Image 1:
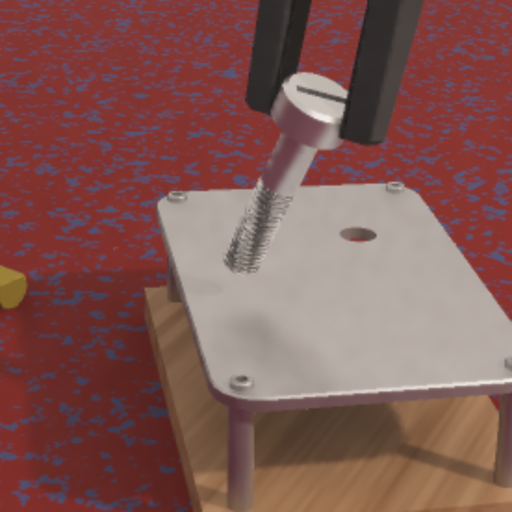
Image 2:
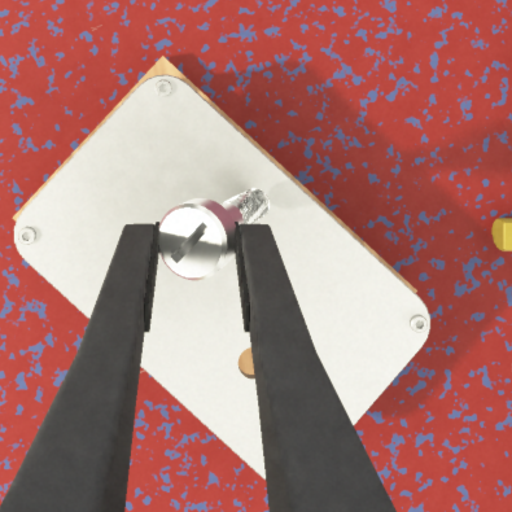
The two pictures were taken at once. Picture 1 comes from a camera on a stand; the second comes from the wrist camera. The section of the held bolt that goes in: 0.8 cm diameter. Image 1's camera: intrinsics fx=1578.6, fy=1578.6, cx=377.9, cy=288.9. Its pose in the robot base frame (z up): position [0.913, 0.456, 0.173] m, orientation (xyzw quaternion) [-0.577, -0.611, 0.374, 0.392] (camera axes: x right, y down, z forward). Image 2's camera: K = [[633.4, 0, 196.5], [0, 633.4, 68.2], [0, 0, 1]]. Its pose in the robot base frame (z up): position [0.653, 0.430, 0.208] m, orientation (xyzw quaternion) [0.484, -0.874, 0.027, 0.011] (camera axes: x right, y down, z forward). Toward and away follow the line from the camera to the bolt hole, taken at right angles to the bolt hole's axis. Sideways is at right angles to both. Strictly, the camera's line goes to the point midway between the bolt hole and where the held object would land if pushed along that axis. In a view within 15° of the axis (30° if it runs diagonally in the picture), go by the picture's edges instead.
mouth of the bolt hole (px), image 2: x=253, y=363
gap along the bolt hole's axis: 7.7 mm

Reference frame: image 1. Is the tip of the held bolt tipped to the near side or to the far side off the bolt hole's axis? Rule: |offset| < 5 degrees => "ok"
far side

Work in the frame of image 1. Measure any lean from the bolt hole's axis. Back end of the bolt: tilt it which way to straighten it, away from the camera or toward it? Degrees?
Away from the camera, 14°
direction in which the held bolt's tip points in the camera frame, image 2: [0.38, 0.02, 0.92]
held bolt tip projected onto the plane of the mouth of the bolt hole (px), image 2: x=251, y=198
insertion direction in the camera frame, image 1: [-0.05, 0.91, 0.41]
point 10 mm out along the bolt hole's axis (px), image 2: x=259, y=379

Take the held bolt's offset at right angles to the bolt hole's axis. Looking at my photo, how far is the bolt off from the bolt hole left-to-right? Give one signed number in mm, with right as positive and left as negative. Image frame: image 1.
-25.5 mm

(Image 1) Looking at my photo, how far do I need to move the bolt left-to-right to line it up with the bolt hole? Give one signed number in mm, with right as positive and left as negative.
+25.5 mm
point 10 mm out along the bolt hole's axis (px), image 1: x=359, y=193
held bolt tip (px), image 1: x=239, y=264
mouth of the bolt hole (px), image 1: x=357, y=234

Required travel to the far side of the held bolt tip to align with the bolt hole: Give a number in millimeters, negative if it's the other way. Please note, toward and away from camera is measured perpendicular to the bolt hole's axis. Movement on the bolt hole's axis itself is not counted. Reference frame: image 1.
36.4
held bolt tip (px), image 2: x=255, y=203
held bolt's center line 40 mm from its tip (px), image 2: x=198, y=237
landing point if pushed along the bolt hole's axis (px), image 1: x=239, y=297

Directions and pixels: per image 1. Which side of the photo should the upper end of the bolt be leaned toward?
The left.
